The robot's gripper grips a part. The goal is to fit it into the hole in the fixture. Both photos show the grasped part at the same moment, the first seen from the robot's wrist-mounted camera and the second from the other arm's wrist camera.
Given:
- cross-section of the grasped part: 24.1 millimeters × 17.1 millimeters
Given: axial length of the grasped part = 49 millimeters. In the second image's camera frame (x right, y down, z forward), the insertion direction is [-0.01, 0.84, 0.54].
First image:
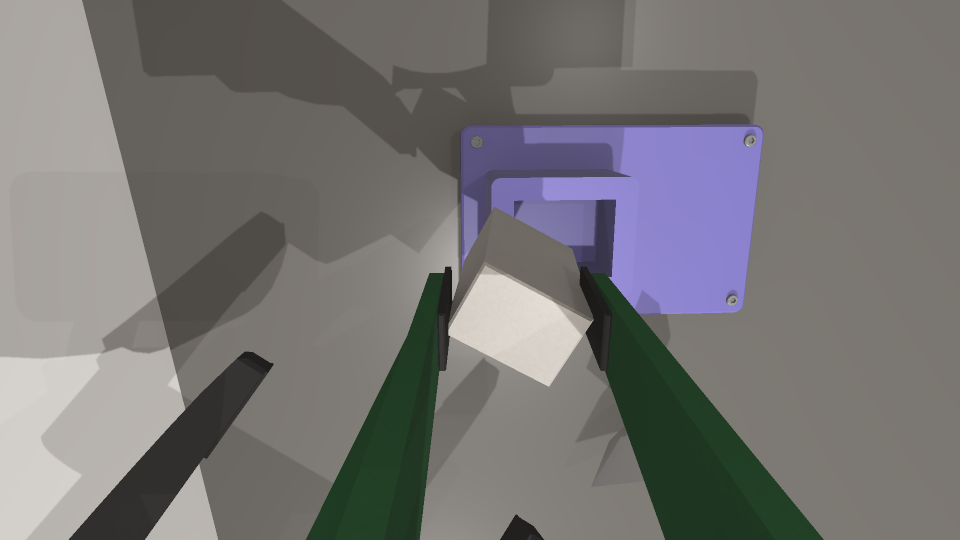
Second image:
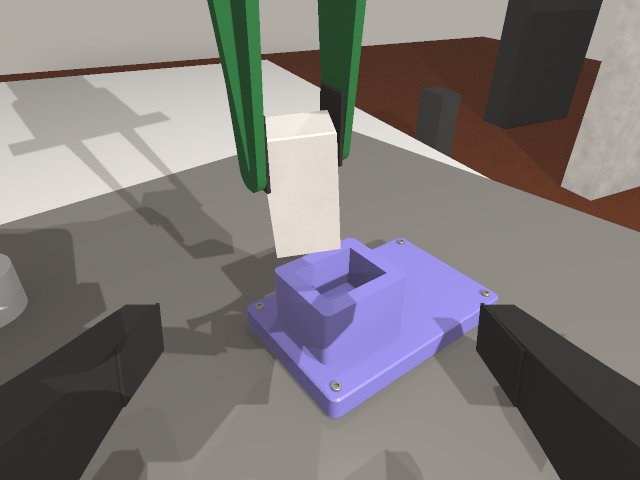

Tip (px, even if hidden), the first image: (518, 253)
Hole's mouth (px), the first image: (563, 239)
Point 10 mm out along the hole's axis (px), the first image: (570, 246)
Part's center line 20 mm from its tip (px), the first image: (518, 278)
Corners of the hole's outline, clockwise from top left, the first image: (513, 200), (616, 199), (611, 276), (512, 278)
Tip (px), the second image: (306, 240)
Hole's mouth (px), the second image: (340, 272)
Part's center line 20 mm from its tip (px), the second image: (302, 198)
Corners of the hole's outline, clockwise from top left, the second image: (294, 271), (350, 247), (386, 272), (329, 301)
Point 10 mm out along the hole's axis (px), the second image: (341, 253)
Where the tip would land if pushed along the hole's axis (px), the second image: (306, 285)
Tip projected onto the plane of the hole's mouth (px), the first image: (508, 237)

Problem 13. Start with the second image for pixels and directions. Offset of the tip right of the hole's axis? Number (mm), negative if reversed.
-14

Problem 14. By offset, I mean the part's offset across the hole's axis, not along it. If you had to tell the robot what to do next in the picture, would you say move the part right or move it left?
I'd say move it right.

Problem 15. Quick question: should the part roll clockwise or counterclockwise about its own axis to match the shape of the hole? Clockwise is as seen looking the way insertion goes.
Counterclockwise

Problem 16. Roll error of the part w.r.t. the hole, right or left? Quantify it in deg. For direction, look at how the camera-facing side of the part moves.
28.3° left

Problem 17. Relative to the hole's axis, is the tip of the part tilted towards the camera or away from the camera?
Away

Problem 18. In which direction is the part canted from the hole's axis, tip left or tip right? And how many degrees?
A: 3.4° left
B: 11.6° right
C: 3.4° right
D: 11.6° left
C

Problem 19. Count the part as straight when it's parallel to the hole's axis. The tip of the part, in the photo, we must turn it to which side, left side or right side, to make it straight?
left

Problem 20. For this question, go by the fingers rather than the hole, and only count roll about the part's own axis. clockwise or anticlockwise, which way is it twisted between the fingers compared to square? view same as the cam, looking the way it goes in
clockwise

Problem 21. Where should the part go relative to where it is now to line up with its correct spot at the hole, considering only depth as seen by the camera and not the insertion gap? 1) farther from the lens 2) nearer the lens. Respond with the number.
1
